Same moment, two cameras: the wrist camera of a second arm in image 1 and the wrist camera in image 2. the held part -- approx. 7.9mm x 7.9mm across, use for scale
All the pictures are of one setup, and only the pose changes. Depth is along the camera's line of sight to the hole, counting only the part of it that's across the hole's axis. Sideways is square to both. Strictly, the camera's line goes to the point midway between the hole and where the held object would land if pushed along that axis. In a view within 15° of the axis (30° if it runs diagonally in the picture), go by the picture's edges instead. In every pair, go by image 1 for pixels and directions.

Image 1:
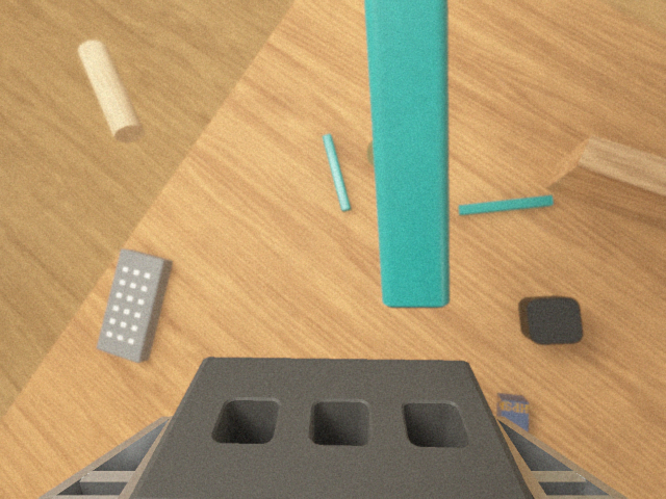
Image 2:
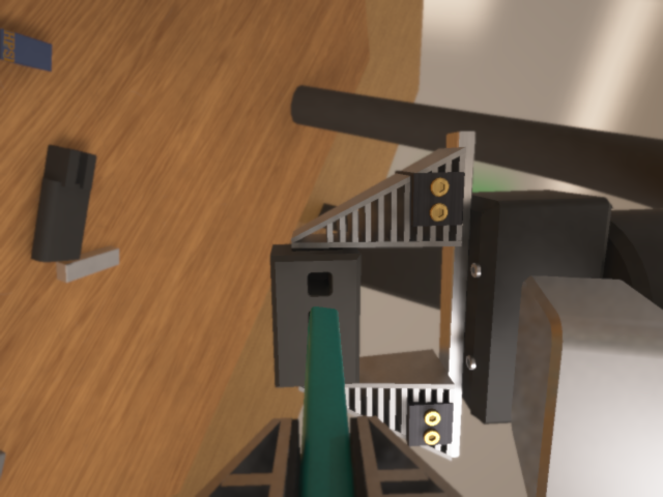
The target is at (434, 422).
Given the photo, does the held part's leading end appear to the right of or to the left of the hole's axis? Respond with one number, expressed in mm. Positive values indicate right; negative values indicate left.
-4

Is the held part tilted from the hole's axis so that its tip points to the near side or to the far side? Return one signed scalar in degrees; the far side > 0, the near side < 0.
-2

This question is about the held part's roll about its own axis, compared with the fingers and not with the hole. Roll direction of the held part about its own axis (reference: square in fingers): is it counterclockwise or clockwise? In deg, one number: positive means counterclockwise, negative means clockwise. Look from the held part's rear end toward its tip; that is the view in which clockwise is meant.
-9

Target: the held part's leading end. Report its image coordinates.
(415, 295)

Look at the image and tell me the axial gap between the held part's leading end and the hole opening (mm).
20 mm

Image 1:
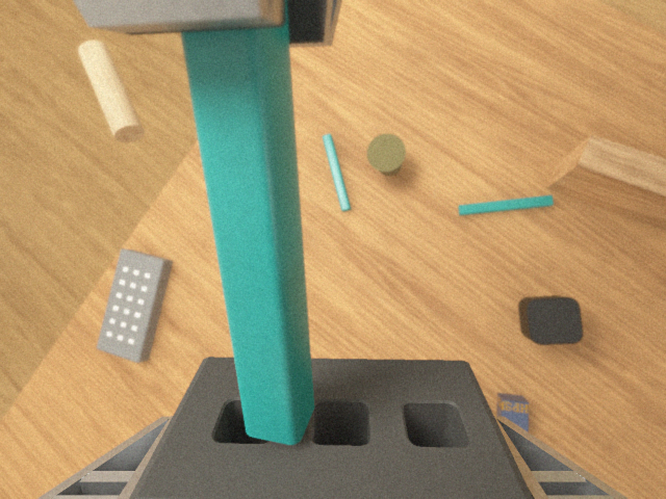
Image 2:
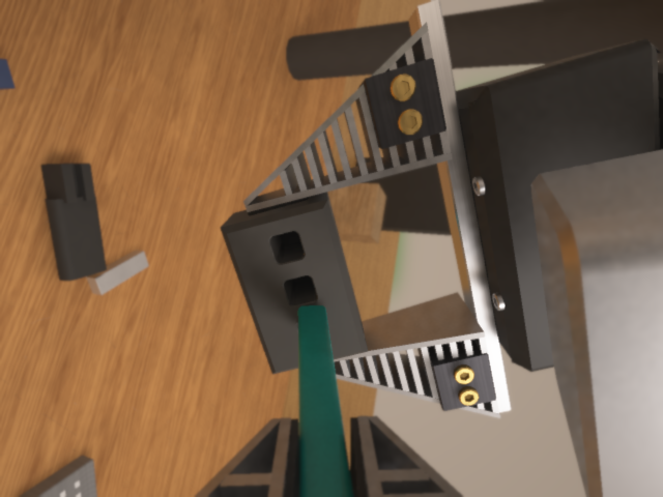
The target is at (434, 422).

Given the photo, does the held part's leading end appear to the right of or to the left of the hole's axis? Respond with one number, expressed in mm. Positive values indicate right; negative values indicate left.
-21

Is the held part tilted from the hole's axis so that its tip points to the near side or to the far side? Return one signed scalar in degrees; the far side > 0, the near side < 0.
3

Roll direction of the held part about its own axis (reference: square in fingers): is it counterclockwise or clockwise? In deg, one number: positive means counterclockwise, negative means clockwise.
0

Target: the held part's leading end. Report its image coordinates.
(281, 420)

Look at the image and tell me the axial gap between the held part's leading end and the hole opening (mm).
1 mm

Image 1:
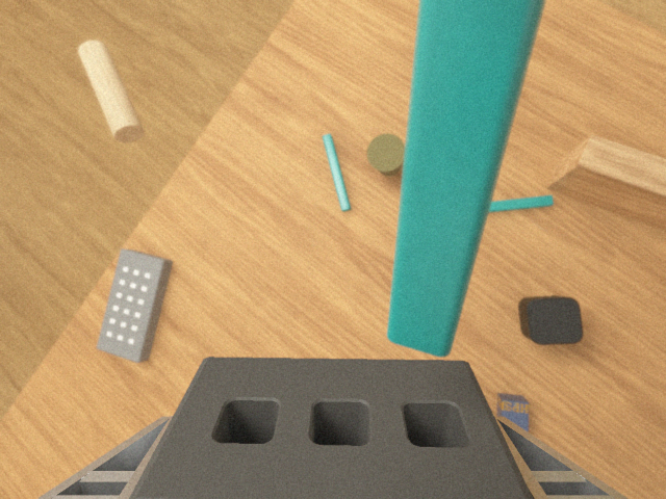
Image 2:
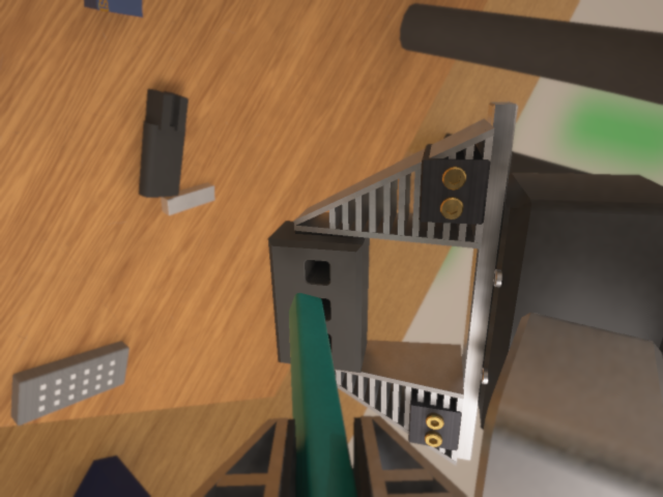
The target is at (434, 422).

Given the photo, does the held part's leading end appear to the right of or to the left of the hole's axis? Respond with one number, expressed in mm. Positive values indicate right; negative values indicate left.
-3

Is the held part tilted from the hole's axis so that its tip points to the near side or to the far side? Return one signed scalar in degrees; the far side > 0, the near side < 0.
18

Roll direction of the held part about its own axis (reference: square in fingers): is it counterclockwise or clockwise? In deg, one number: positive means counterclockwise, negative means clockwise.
-20

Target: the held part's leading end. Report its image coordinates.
(422, 328)

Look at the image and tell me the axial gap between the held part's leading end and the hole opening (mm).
15 mm

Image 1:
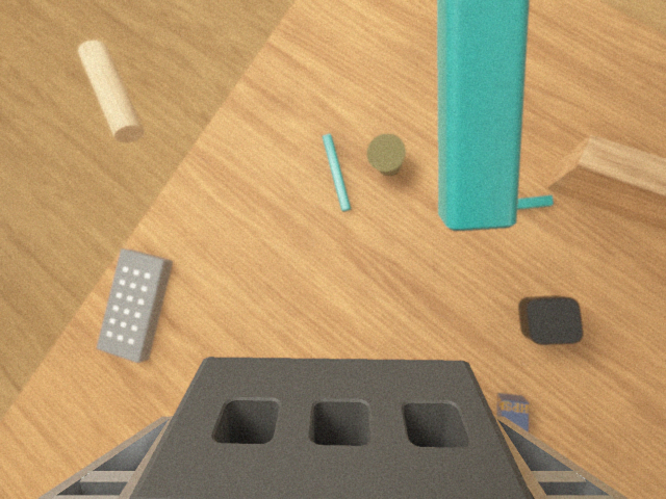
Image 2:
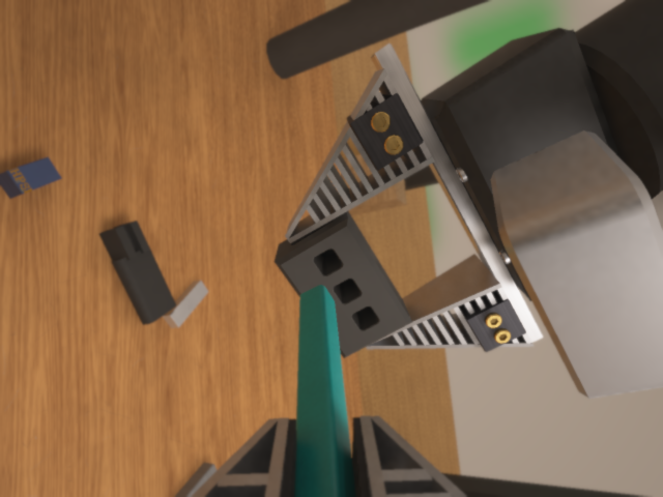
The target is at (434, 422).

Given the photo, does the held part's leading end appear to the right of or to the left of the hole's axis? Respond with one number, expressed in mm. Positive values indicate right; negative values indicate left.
2

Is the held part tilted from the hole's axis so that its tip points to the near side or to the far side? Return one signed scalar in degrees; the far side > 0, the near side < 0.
0

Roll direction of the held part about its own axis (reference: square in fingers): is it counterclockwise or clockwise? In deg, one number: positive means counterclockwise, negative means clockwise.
28

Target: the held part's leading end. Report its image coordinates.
(474, 221)

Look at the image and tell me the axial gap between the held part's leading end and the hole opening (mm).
29 mm

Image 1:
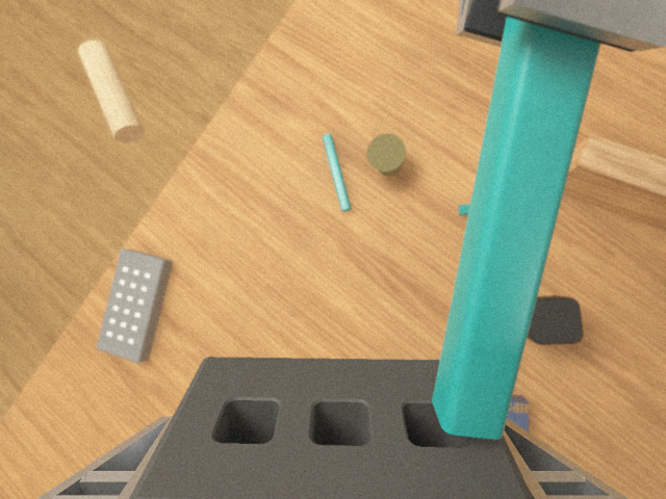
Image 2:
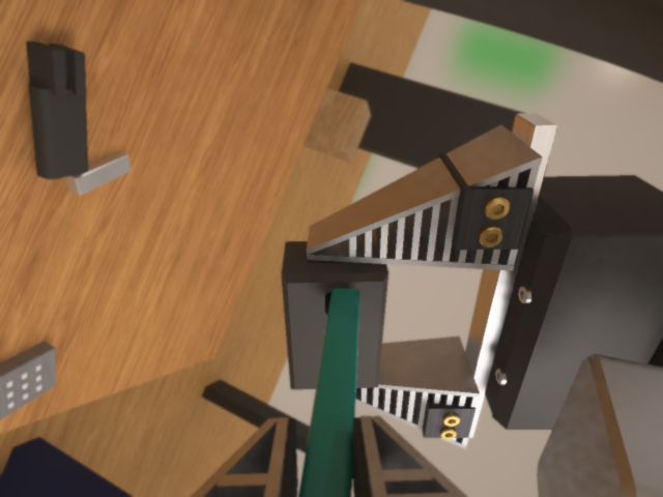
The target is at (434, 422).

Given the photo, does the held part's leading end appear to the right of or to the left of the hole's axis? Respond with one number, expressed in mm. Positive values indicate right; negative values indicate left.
4

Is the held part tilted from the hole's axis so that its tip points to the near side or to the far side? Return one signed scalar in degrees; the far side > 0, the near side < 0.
-8

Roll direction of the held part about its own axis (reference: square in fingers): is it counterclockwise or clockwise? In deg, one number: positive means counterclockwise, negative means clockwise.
0

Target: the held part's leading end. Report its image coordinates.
(464, 419)

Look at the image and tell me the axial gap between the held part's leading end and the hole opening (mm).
2 mm
